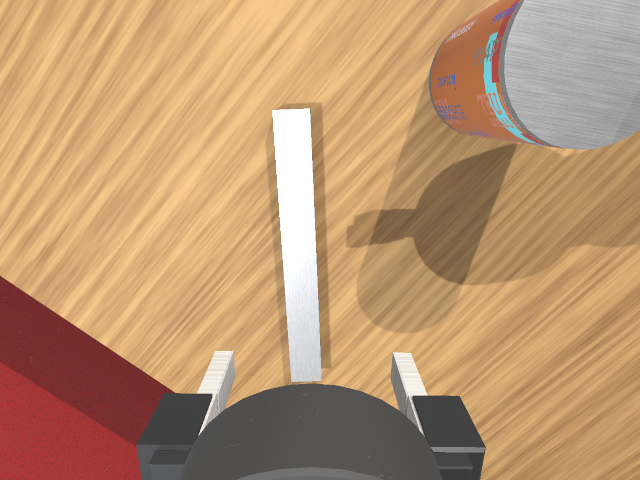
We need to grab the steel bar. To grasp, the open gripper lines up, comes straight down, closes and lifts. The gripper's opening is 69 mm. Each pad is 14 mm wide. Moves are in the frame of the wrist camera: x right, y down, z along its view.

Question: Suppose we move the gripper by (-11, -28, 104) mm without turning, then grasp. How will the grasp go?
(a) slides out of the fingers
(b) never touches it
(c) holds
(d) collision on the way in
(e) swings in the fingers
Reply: b
